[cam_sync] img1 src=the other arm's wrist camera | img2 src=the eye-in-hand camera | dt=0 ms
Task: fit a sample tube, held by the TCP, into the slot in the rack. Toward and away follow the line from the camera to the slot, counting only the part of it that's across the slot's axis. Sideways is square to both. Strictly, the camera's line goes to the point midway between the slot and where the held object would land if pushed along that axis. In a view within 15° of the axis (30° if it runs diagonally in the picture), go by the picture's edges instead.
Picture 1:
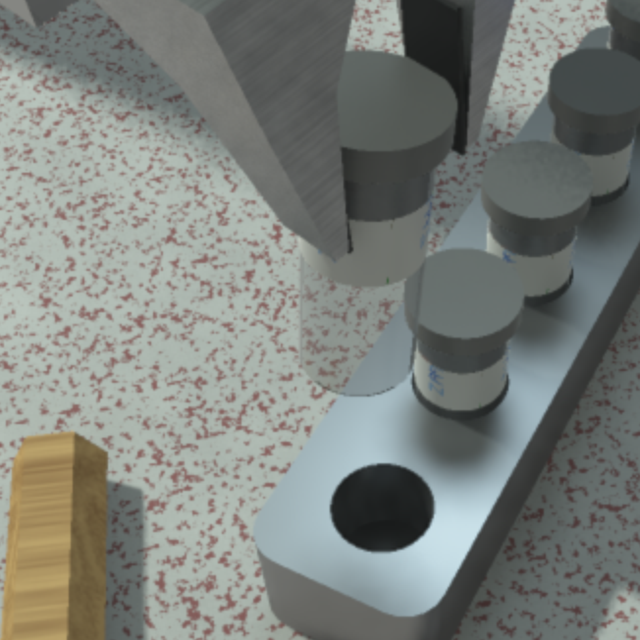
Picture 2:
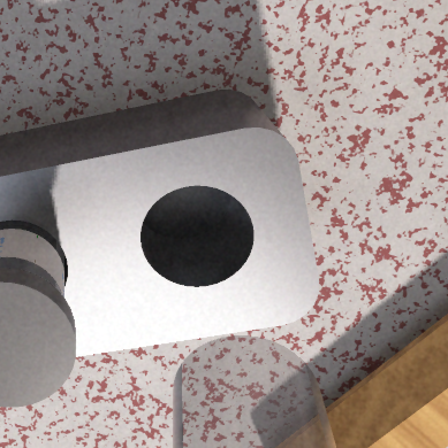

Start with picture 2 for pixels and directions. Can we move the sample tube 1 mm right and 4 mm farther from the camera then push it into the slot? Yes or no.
No. That move goes the wrong way. Swing the sample tube's rear end 6 degrees right and 3 degrees farther from the camera, pivoting on its leading end. Move the sample tube 1 mm right and 4 mm closer to the camera. Then push it straight in.
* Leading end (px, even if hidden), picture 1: [356, 356]
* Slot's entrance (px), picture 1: [382, 507]
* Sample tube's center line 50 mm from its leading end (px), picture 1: [368, 156]
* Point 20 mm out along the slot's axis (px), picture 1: [379, 461]
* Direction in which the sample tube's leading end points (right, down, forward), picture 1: [-0.10, 0.63, 0.77]
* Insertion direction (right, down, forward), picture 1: [-0.01, 0.56, 0.82]
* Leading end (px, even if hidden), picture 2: [245, 395]
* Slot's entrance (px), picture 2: [196, 237]
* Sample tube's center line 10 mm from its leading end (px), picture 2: [250, 431]
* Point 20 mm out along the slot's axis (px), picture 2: [211, 277]
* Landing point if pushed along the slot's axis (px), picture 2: [196, 255]
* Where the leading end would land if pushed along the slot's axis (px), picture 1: [367, 497]
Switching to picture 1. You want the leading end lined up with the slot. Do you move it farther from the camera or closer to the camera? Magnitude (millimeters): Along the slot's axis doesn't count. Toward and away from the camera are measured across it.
Closer, 3 mm
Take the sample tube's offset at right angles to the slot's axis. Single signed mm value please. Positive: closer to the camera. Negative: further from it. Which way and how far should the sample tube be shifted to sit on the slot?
3
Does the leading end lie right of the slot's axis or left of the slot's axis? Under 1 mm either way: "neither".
Left
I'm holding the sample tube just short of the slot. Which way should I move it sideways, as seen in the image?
Right.
